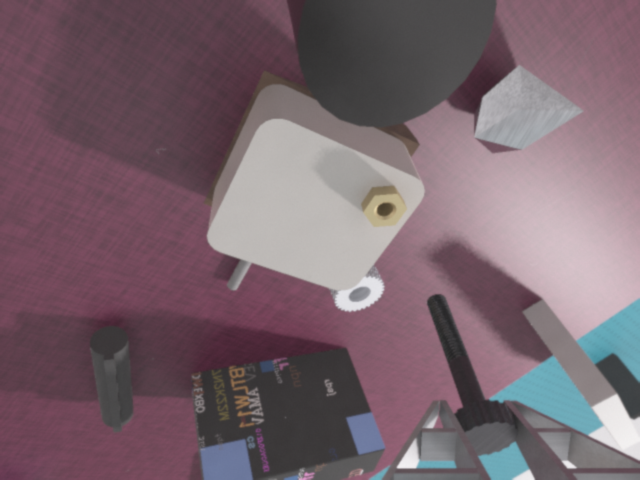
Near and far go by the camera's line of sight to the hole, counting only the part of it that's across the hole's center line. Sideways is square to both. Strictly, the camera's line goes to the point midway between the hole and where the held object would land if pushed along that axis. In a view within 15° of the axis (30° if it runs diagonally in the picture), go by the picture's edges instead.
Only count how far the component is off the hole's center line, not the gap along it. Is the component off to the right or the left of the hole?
It's off to the right.

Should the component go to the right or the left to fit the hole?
It should go to the left.

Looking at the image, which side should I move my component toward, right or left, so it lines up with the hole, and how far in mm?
Left, 6.1 mm

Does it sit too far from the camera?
Yes.
